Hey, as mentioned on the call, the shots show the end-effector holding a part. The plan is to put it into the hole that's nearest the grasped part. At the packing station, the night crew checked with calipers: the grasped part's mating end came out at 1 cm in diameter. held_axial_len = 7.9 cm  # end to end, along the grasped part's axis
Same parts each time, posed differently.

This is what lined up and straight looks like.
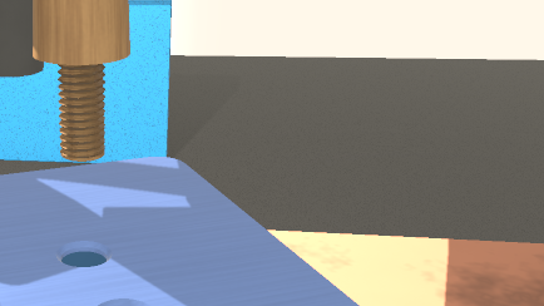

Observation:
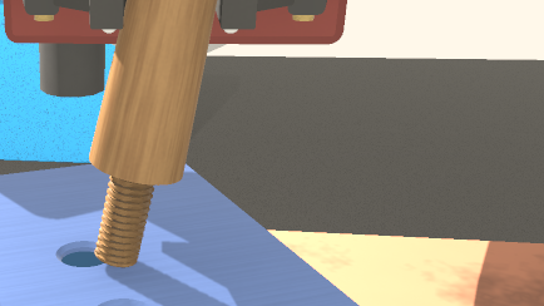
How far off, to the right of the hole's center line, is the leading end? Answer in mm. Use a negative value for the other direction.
7.1

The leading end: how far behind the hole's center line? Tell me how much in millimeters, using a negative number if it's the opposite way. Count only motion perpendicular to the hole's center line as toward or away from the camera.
-4.8
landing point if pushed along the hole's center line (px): [115, 263]
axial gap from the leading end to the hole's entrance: 1.6 mm

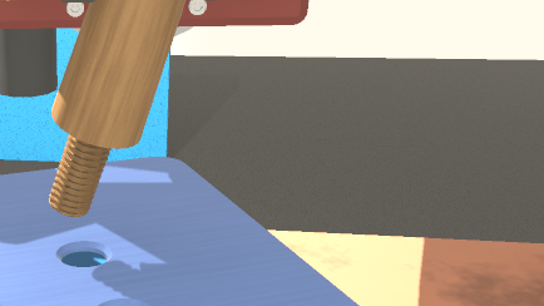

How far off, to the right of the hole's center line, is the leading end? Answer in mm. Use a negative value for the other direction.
-3.4

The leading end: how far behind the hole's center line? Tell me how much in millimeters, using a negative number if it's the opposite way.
4.7
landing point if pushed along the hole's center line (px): [69, 244]
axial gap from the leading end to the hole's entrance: 10.1 mm

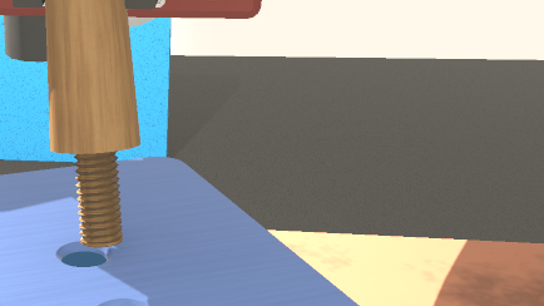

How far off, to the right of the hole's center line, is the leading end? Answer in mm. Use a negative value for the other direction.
4.1

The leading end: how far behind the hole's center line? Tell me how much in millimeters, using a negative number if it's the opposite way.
0.5
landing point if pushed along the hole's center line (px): [101, 252]
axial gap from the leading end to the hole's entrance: 2.7 mm

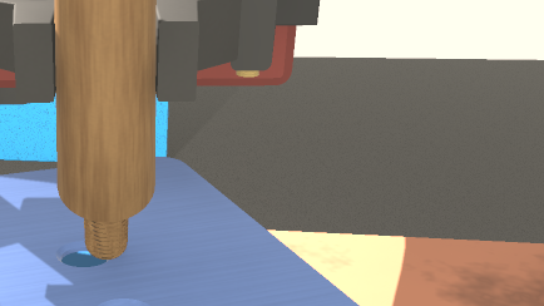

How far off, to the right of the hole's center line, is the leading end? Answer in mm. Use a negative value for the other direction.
5.1

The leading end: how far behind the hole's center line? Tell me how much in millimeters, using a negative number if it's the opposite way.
0.8
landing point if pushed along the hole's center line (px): [106, 251]
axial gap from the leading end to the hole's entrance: 2.4 mm
